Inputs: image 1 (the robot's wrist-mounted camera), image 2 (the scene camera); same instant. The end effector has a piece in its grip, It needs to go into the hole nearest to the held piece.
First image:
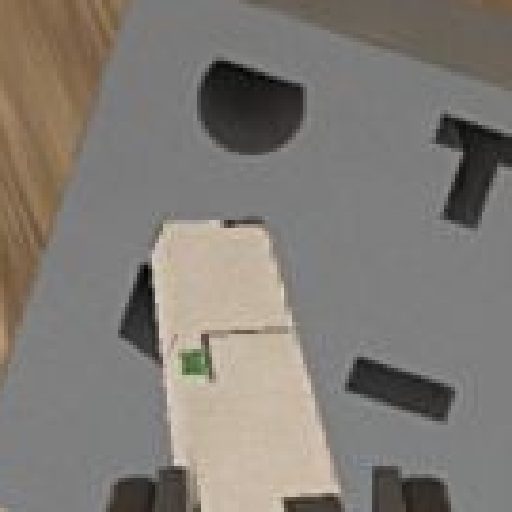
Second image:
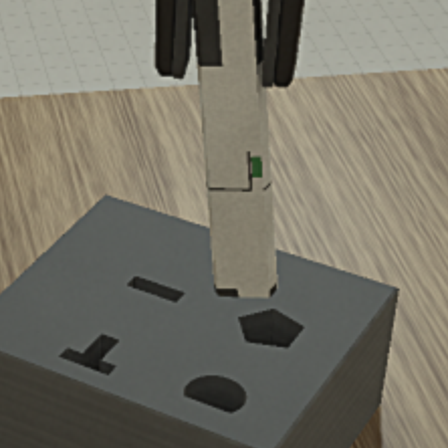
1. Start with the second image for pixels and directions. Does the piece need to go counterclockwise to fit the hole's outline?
No
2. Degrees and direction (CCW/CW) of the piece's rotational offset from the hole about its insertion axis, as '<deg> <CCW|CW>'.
19 CCW
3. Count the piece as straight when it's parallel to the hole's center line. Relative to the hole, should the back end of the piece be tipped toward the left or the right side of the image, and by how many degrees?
Toward the right side, 8 degrees
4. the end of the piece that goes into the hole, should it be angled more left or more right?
left
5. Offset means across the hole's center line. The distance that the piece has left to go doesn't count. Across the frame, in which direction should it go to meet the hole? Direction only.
left
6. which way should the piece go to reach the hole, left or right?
left
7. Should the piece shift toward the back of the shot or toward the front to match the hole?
Toward the front
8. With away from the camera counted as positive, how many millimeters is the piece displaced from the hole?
8 mm
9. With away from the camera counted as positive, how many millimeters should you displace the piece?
-8 mm
